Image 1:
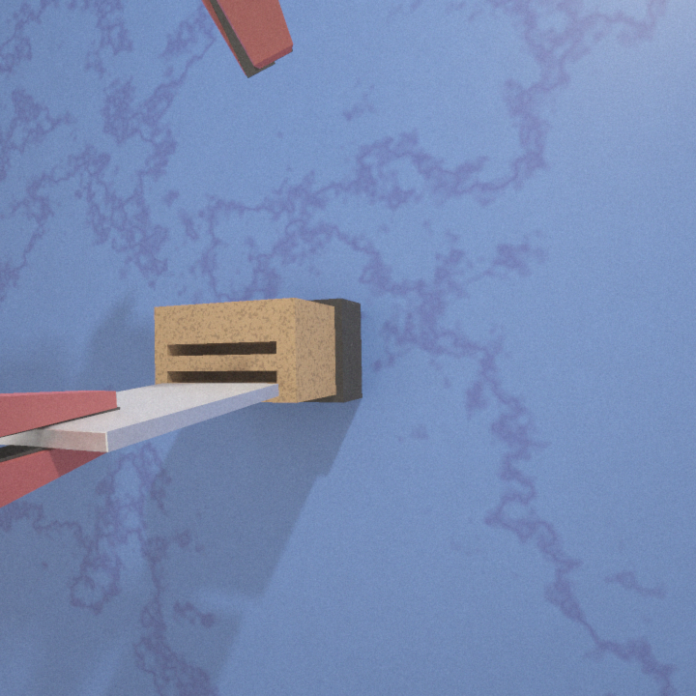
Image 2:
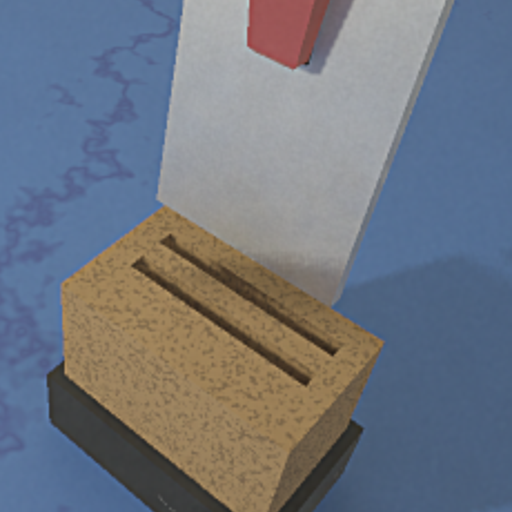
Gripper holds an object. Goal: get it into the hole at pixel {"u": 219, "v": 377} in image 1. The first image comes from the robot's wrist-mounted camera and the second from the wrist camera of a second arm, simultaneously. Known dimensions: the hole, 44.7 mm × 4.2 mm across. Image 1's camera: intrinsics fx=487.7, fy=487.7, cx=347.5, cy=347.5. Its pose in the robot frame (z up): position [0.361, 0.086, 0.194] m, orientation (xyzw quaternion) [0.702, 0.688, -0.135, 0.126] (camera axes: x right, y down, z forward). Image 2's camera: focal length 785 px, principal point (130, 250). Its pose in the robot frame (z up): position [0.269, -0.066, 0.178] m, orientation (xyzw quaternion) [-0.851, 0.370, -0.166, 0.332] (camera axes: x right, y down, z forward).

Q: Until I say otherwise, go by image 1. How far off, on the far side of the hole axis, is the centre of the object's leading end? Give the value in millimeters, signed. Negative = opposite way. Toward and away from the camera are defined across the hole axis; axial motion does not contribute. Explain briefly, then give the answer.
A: Image 1: leading end at (218, 389), hole at (219, 377)
Image 2: leading end at (243, 246), hole at (246, 290)
Let g be the gap along the axis, d the offset away from image 1's camera, and s the offset downward in image 1
s ≈ 4.0 mm
In image 1 it looks 0.5 mm out along the axis: 0.59 g + 0.81 d - 0.02 s = 0.5
In image 2 it looks 8.7 mm out along the axis: 0.67 g - 0.28 d + 0.69 s = 8.7
Solving: g = 7.0 mm, d = -4.4 mm
=> -4.4

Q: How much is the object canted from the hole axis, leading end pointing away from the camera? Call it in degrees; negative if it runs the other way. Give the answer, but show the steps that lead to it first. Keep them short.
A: If it were straight, the object would be seen about 36° from end-on
It's seen about 37° from end-on
Its back end leans 37 - 36 = 1° away from the camera, so its leading end points toward the camera
=> -1

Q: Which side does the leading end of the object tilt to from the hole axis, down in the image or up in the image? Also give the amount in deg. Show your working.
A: Leading end at (218, 389)
50 mm back along its center line: (87, 421)
If it were straight, that would be at (86, 404)
The difference has a component of 17.1 px down in the image
At about 4.37 px/mm, that's 17.1 / 4.37 = 3.9 mm
Its back end leans asin(3.9 / 50) = 4° that way, so its leading end points up in the image
=> Up, 4°
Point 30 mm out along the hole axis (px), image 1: (155, 382)
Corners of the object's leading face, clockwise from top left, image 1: (163, 383), (278, 383), (279, 395), (164, 394)
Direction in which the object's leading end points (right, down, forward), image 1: [0.35, -0.07, 0.93]
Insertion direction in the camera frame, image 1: [0.36, 0.01, 0.93]
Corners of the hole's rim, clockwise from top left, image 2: (159, 242), (171, 232), (344, 344), (332, 356)
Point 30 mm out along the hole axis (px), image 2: (270, 183)
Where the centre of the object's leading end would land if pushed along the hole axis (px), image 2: (238, 269)
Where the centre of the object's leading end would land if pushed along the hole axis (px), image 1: (231, 387)

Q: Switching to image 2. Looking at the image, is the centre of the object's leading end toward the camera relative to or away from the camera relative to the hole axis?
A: Away

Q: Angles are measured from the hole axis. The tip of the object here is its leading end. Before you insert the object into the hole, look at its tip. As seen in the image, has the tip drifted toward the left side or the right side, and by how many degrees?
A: The left side, 2 degrees

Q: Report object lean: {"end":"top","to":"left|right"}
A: {"end":"top","to":"right"}
